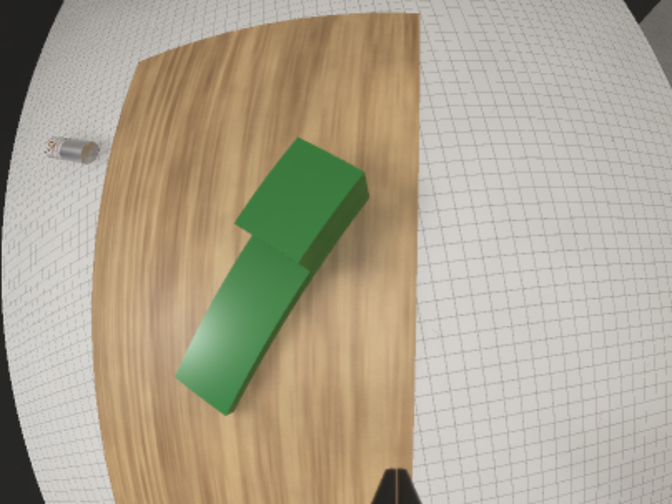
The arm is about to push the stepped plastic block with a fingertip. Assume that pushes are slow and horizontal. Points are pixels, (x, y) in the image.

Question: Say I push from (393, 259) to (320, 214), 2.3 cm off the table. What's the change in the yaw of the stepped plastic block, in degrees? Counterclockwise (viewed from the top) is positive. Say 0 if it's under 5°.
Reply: 8
